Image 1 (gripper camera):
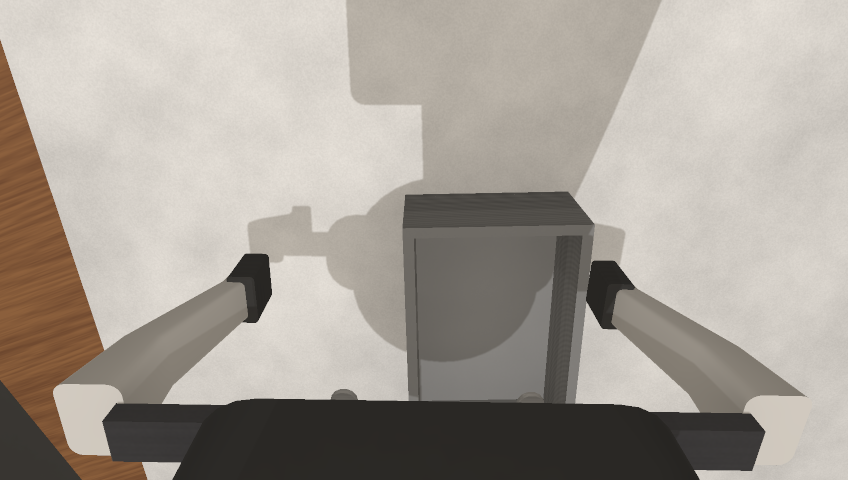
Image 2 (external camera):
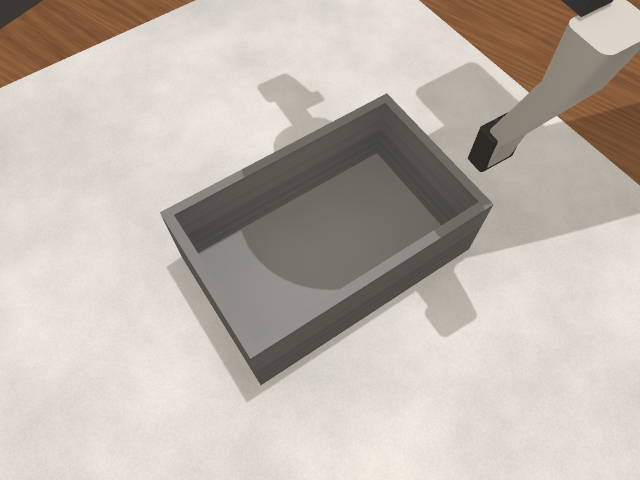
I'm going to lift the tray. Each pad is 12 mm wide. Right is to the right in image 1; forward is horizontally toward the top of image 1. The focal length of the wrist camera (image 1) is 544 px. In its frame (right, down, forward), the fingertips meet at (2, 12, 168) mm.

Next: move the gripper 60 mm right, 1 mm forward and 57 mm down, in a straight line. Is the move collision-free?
No

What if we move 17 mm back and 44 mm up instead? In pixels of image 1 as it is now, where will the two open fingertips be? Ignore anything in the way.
(232, 415) and (630, 421)

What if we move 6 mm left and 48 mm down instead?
(285, 219) and (537, 224)

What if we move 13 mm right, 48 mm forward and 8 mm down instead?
(304, 113) and (644, 121)

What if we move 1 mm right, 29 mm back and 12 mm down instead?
(291, 333) and (571, 338)
